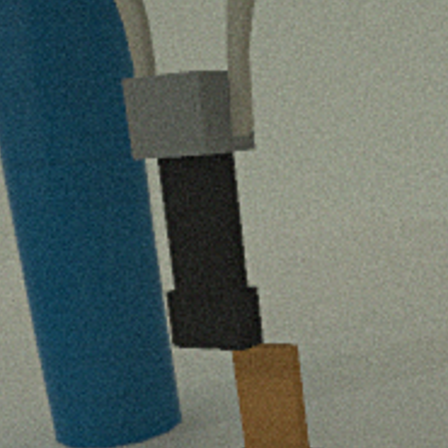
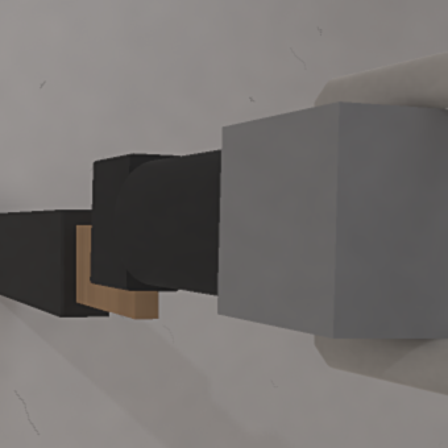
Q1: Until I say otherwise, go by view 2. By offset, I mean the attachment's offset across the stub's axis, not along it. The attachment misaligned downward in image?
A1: No
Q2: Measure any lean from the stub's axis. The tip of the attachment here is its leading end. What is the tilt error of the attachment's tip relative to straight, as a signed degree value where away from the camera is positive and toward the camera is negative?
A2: -2.2°
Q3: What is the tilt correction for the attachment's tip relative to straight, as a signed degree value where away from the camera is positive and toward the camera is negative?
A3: +2.2°
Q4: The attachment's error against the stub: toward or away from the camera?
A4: Toward
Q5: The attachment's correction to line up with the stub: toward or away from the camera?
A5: Away
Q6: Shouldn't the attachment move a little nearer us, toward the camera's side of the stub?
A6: No
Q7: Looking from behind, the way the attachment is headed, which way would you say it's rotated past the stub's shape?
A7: Clockwise.
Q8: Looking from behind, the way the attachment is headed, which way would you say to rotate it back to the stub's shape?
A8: Counterclockwise.
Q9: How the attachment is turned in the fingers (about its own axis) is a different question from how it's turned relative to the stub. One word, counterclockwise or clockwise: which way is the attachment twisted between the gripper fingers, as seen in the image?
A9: clockwise
